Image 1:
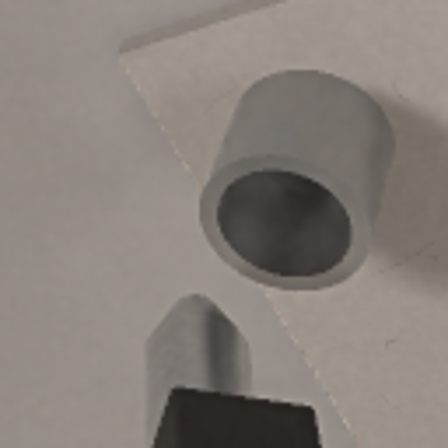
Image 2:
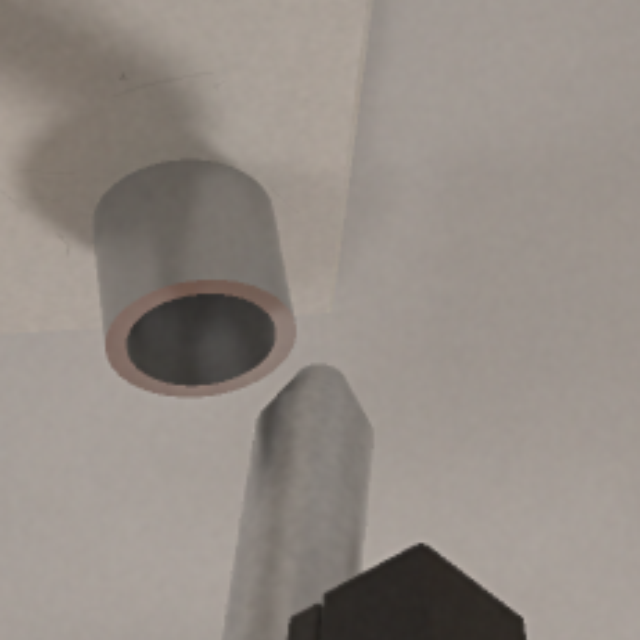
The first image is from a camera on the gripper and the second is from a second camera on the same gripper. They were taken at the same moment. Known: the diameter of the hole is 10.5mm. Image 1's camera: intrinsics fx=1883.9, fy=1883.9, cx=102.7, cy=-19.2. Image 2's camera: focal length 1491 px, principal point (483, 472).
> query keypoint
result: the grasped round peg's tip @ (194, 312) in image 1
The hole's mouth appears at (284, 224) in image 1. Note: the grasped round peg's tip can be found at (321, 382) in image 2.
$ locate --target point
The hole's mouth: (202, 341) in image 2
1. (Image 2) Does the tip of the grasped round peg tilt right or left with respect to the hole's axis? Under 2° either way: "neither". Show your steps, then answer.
Tip at (321, 382)
10 mm back along its center line: (307, 495)
If it were straight, that would be at (345, 504)
The difference has a component of 36.5 px left
At about 15.48 px/mm, that's 36.5 / 15.48 = 2.4 mm
Its back end leans asin(2.4 / 10) = 14° that way, so its tip points right
So: right
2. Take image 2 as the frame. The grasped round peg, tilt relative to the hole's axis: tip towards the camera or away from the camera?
away
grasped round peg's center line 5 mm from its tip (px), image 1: (196, 358)
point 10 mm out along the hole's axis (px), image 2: (219, 459)
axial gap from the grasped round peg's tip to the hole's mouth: 5.7 mm
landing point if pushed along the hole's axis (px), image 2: (308, 317)
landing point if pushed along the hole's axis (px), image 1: (212, 263)
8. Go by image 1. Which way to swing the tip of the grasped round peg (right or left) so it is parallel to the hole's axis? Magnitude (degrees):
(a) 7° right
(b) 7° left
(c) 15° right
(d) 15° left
c
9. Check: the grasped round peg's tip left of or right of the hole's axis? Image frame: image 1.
left
